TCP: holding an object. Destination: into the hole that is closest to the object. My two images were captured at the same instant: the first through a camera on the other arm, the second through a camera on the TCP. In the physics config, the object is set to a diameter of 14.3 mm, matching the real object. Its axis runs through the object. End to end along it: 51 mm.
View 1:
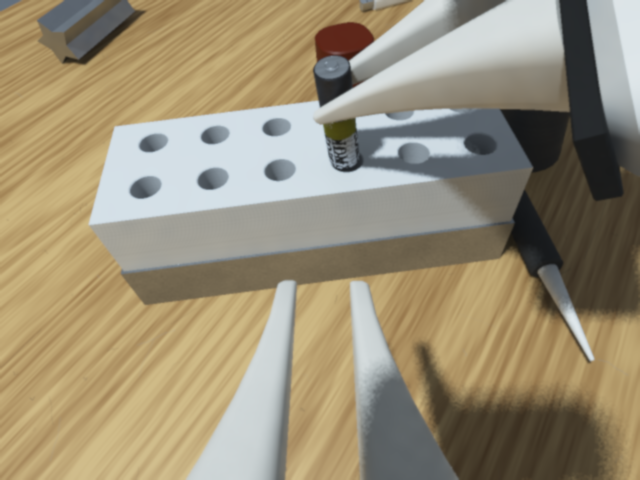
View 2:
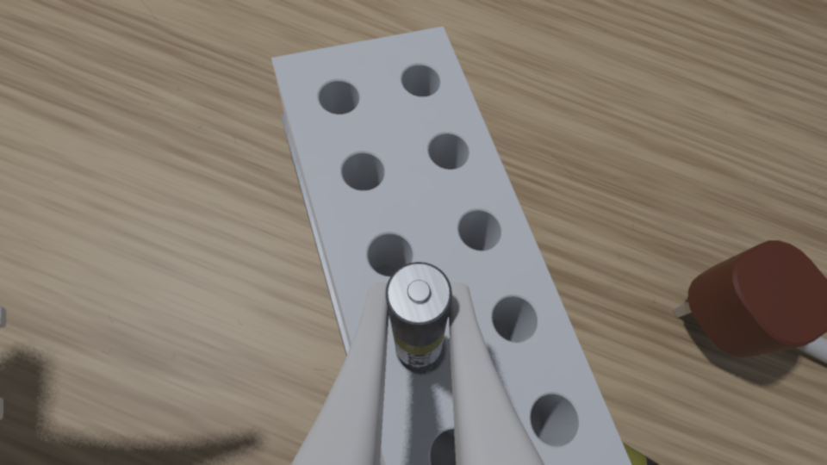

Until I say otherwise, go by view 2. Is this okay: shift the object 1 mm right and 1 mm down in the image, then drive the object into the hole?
Not yet. Swing the object's upper end 6° right and 3° down in the image, pivoting on its tip. Then make that move, and push it straight in.
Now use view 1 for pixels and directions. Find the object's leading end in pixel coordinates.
(344, 157)
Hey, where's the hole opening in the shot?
(347, 160)
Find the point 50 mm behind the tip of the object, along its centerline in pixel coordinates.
(331, 67)
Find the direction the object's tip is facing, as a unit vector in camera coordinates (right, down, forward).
[0.14, 0.52, 0.84]
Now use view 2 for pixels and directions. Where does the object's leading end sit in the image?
(418, 343)
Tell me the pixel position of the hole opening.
(421, 348)
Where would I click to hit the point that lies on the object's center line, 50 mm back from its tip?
(418, 292)
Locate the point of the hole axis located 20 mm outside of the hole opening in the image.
(429, 337)
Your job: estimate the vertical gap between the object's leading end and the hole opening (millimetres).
3 mm
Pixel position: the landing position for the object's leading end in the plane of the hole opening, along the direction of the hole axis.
(417, 345)
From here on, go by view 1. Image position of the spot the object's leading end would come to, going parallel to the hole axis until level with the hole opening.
(344, 161)
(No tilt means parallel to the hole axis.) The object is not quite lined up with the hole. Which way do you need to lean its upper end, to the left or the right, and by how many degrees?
To the right, 4°
